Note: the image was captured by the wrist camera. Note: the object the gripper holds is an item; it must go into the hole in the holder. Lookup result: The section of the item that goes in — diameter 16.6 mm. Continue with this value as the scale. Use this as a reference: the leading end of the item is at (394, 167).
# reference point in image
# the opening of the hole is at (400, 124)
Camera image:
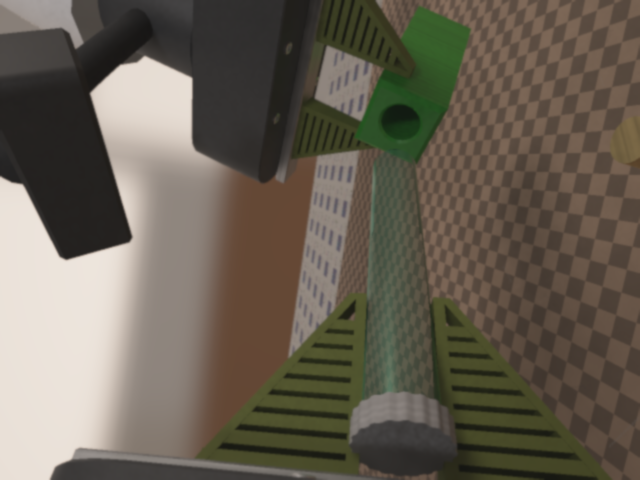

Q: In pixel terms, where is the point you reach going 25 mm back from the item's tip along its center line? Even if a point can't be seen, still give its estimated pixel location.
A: (395, 201)

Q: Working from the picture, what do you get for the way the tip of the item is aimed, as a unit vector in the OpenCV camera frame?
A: [0.11, -0.60, 0.79]

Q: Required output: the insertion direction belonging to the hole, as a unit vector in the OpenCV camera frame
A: [0.32, -0.66, 0.68]

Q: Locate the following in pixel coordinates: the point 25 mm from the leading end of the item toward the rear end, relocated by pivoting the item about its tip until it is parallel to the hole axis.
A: (379, 206)

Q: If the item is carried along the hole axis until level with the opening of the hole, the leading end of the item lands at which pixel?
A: (408, 131)

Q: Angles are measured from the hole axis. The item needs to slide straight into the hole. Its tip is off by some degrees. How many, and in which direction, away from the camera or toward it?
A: 9.6 degrees, away from the camera.

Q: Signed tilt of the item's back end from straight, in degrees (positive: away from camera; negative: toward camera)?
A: -9.6°

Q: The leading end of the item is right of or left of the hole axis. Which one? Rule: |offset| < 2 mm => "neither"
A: right

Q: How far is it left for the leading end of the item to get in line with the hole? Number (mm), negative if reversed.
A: 4

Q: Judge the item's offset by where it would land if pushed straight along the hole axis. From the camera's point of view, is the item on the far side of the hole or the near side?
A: The far side

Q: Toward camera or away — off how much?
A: 2 mm away from the camera.

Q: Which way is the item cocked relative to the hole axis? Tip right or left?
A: left

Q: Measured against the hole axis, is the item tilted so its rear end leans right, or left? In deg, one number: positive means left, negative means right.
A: -10.4
